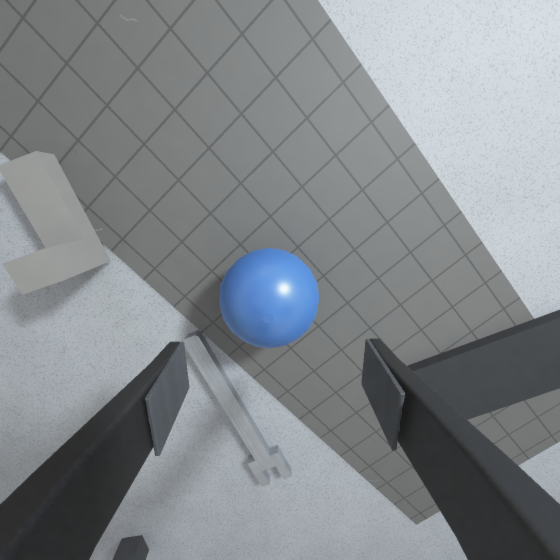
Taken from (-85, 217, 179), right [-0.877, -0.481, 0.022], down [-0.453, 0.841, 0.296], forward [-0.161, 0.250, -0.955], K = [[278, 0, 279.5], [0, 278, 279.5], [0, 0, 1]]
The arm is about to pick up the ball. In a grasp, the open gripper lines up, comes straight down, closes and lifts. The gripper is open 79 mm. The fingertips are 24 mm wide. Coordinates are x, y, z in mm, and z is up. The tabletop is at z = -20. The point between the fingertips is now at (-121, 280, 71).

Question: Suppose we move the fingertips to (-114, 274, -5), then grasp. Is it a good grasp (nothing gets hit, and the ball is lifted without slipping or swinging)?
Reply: Yes
